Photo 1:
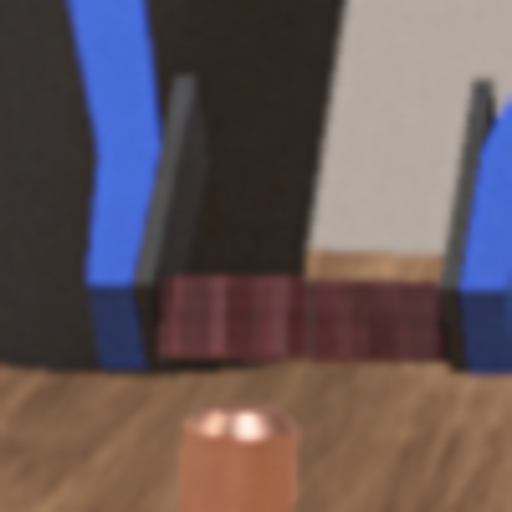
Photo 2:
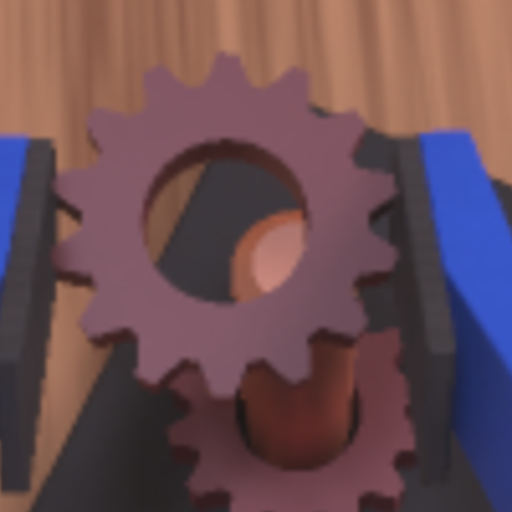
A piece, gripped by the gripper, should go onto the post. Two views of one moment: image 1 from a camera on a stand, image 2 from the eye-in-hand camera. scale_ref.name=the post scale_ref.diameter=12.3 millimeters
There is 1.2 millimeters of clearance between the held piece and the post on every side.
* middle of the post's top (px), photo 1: [241, 408]
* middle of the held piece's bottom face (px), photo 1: [303, 359]
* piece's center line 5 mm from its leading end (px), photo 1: [304, 313]
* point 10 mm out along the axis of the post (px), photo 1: [245, 319]
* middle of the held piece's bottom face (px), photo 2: [225, 238]
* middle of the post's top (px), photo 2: [296, 263]
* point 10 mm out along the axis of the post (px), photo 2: [295, 225]
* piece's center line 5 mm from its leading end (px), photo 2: [225, 227]
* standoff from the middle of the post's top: 6.0 mm
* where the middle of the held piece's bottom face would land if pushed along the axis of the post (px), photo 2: [228, 260]
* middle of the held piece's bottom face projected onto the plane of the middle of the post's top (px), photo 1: [300, 413]
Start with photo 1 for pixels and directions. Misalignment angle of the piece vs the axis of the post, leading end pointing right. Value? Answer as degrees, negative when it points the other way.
0
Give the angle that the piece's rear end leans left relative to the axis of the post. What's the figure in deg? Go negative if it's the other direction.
0
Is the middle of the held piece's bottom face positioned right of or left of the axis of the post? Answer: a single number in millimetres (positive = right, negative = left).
6.3
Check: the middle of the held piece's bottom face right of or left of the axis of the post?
right
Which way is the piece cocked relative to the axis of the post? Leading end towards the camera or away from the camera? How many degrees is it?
towards, 11°
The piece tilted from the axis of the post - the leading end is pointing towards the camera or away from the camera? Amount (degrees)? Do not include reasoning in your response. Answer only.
towards, 11°
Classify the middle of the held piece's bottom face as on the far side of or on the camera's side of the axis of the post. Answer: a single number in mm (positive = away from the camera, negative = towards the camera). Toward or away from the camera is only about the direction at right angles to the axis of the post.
-1.4
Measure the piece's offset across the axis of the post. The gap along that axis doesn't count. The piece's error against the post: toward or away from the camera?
Toward
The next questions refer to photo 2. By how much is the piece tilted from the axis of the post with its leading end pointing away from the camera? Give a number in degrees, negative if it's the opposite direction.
11
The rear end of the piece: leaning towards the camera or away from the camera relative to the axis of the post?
towards
